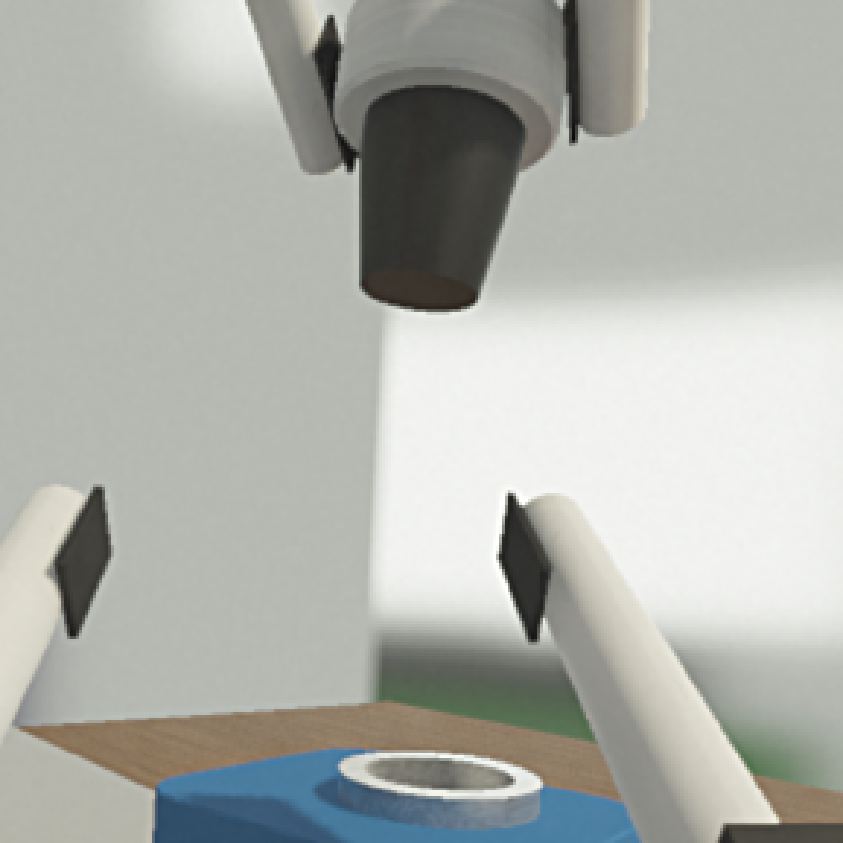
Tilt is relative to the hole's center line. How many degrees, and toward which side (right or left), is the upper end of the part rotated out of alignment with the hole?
6° to the right
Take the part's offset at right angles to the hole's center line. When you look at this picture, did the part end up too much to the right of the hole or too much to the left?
left
